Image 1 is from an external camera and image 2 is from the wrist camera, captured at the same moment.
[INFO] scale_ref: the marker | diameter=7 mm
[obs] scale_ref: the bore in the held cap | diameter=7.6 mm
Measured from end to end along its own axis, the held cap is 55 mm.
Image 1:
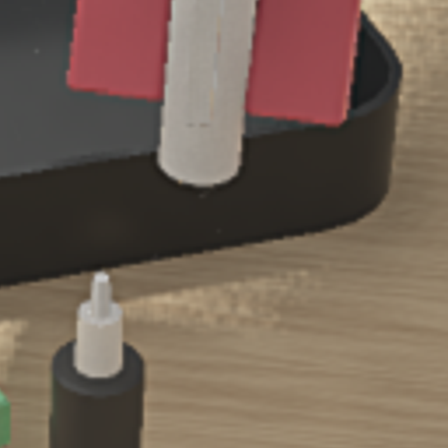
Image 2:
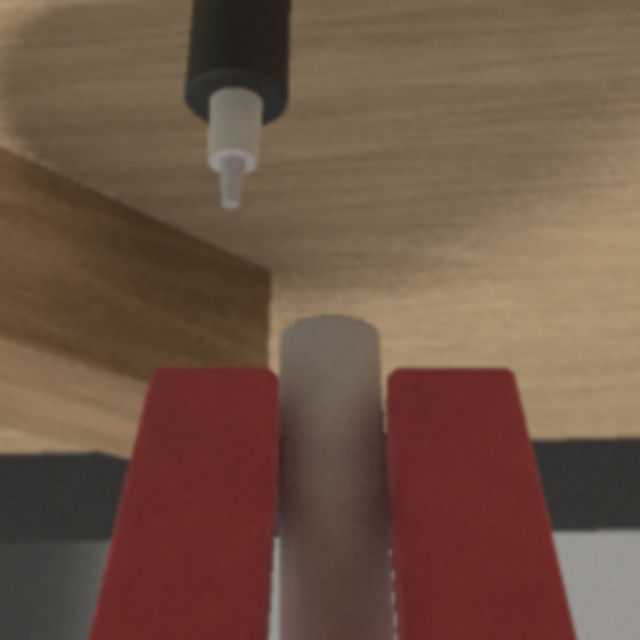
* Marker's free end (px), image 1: (101, 277)
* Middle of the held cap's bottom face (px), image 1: (198, 163)
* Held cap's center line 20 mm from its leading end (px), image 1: (210, 41)
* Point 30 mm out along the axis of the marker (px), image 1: (107, 102)
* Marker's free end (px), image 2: (230, 204)
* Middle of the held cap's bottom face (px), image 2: (329, 334)
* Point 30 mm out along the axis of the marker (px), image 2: (216, 439)
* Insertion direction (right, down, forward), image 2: [0.00, -0.86, 0.51]
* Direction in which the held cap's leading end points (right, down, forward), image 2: [-0.02, -0.85, 0.53]
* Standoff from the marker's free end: 19.2 mm
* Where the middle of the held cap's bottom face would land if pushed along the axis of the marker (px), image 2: (329, 187)
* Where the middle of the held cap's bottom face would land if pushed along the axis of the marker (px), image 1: (192, 273)

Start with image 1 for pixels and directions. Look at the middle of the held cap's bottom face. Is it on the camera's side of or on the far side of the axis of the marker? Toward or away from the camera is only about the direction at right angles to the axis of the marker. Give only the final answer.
Far side

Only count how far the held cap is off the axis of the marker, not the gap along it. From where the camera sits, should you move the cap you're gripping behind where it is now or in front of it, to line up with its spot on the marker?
In front

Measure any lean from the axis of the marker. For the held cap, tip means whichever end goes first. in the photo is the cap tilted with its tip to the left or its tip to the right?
left

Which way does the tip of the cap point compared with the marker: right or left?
Left

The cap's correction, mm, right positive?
-13.1 mm

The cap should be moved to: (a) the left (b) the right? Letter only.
a

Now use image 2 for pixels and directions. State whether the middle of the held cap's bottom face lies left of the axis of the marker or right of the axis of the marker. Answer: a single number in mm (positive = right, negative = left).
12.4

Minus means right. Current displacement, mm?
-12.4 mm

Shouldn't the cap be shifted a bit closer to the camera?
No

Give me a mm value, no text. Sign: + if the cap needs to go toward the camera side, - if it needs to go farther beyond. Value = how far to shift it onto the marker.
-4.9
